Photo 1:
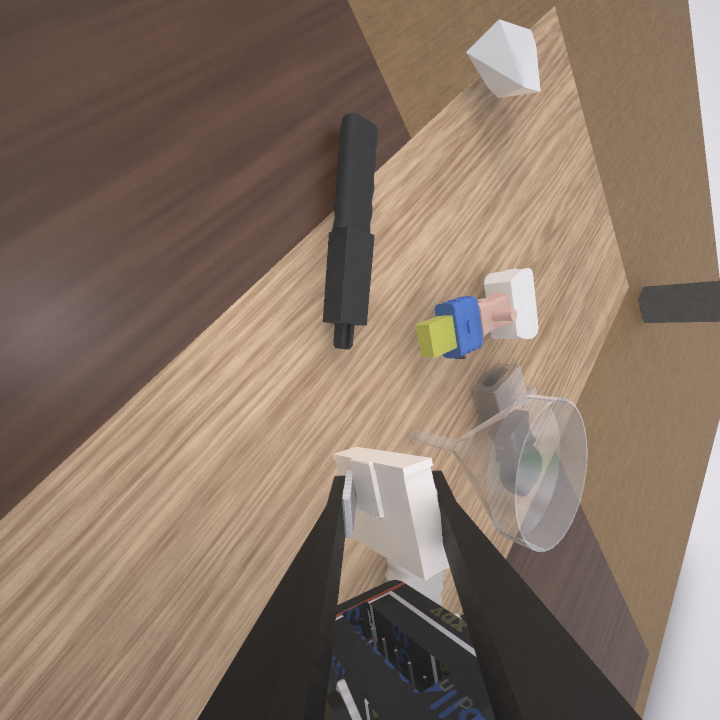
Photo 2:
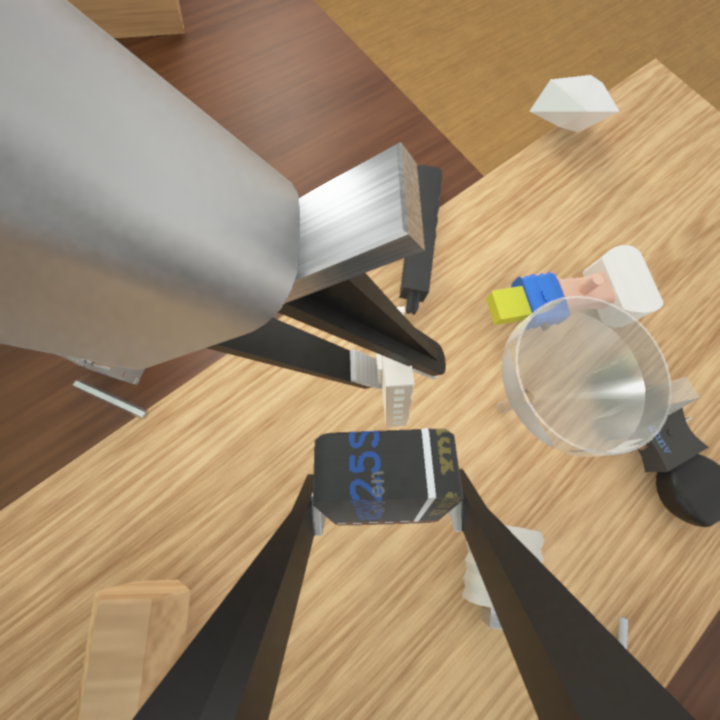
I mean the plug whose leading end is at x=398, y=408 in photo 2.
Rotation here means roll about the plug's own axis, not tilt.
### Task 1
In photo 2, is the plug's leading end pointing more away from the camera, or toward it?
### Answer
Toward
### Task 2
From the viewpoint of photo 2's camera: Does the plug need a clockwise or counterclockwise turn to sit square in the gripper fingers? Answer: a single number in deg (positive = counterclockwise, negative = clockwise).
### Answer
32
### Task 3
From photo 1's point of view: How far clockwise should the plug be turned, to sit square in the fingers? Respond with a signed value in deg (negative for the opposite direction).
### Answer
32
